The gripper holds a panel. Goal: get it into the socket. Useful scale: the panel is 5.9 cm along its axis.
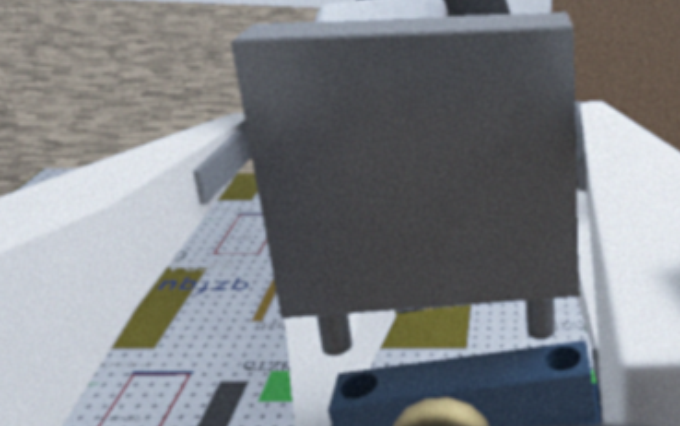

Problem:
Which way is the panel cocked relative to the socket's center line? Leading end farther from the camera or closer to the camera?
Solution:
Closer
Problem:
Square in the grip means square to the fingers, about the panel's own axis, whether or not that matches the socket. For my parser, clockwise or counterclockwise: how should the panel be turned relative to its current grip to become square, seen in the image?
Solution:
clockwise
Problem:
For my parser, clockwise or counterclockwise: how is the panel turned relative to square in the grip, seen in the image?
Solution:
counterclockwise
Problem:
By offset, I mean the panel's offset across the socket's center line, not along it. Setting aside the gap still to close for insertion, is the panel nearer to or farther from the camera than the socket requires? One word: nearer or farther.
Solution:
farther
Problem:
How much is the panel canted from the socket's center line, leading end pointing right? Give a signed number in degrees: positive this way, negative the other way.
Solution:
-5
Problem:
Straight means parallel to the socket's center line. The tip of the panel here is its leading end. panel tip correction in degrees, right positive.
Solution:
5
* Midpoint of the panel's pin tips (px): (440,341)
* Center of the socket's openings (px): (461,371)
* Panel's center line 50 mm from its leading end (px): (414,79)
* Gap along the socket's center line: 4.0 mm
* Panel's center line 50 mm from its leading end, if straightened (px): (390,87)
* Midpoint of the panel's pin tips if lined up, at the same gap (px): (458,354)
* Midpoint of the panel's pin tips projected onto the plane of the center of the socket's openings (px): (444,358)
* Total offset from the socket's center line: 5.5 mm
